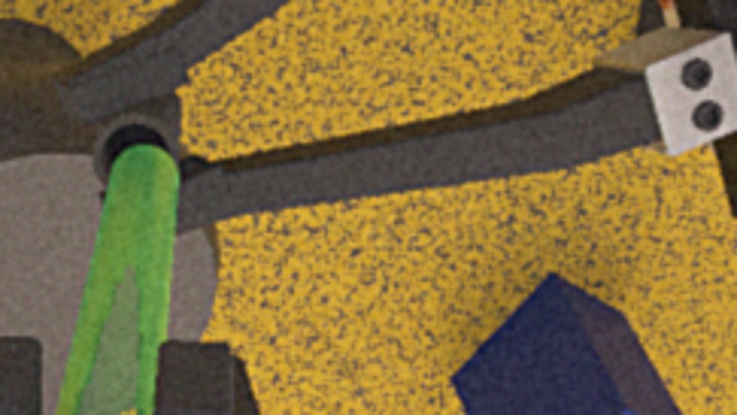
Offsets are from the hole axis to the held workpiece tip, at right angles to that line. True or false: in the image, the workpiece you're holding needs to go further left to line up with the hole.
True
